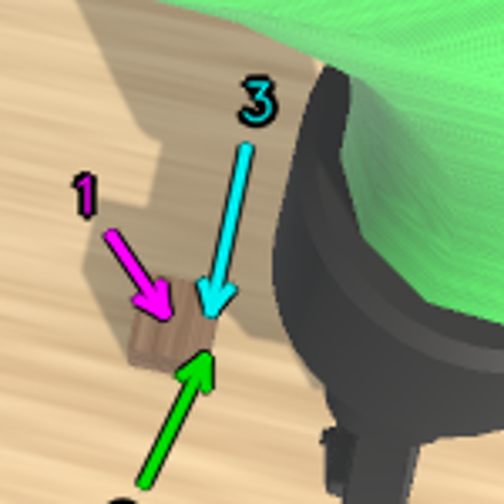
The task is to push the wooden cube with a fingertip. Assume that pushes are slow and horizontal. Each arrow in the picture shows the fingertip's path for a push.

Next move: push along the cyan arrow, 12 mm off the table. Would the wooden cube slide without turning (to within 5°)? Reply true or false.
false
